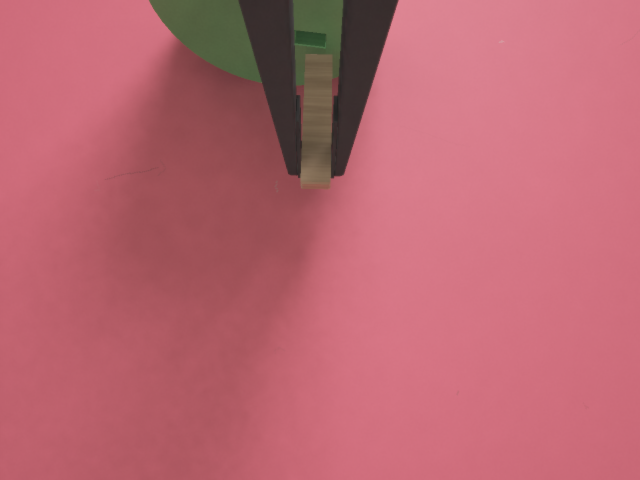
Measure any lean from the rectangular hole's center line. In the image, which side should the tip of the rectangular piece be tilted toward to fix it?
Right

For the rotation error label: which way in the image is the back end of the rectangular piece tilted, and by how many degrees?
Right, 6°

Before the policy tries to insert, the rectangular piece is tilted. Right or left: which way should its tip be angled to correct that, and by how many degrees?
Right, 6 degrees

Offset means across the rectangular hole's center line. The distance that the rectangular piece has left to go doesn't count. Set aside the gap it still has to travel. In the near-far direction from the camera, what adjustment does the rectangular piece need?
Move it nearer the camera.

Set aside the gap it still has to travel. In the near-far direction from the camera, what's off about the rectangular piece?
It's too far from the camera.

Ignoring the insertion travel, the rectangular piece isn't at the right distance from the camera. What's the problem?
It's too far from the camera.

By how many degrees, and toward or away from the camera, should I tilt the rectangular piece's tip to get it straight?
3 degrees, away from the camera.

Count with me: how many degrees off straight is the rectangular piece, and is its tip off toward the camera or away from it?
3 degrees, toward the camera.

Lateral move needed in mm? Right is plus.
-3.4 mm
